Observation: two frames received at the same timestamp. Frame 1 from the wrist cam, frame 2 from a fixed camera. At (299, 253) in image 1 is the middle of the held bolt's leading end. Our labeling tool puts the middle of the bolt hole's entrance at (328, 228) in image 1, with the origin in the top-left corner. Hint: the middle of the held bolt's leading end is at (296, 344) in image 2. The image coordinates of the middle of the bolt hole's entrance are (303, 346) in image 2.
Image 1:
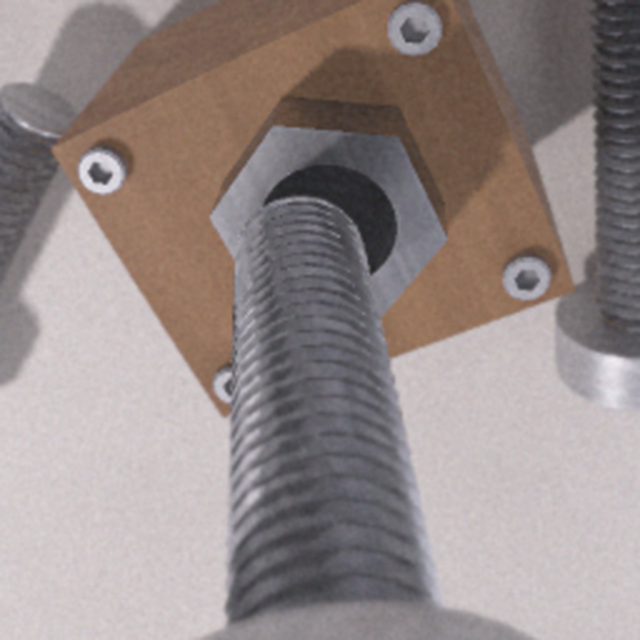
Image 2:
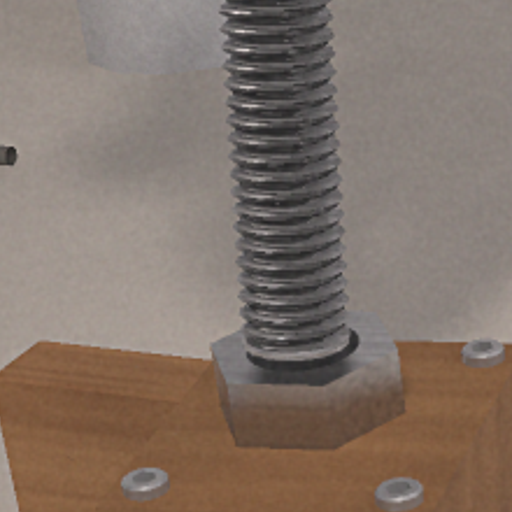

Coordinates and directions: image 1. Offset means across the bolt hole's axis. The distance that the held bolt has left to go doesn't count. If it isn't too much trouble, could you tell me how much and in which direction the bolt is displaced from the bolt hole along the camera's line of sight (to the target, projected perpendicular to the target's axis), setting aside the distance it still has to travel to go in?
3 mm away from the camera
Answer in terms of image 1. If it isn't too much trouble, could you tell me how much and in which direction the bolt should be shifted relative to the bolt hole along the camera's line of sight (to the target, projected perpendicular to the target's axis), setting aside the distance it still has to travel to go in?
3 mm toward the camera
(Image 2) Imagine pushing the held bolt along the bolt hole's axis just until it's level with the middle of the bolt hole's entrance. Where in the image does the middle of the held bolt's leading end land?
(298, 358)
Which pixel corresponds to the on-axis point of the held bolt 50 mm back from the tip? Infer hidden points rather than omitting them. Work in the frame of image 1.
(326, 543)
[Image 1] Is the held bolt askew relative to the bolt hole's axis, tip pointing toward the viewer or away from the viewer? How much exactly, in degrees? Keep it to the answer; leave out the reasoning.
away, 3°
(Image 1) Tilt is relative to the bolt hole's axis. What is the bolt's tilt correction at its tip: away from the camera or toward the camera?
The tip needs 3° toward the camera.
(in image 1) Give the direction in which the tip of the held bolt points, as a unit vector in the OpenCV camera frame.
[-0.04, -0.47, 0.88]
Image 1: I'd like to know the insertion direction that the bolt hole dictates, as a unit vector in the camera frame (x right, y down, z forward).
[0.09, -0.49, 0.87]
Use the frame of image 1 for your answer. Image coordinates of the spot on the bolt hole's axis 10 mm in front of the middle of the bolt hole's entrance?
(322, 268)
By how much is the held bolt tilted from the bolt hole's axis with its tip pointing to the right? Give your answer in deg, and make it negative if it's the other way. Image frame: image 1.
-7
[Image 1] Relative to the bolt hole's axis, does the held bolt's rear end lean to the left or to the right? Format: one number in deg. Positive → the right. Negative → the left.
7
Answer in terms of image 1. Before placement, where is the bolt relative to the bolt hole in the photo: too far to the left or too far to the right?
It's too far to the left.
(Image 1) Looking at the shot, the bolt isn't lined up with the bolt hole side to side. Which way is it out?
Left
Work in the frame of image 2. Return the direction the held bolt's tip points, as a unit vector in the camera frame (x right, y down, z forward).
[0.00, 0.93, 0.38]
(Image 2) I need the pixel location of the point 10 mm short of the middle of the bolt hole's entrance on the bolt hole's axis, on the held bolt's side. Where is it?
(293, 284)
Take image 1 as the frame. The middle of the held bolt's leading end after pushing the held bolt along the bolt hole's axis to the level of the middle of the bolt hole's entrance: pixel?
(300, 244)
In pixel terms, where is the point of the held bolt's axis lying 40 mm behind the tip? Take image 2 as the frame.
(279, 71)
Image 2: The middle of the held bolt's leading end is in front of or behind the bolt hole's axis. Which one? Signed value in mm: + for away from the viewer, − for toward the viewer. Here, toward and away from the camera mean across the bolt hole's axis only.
-4
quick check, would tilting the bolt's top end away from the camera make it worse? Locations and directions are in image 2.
yes
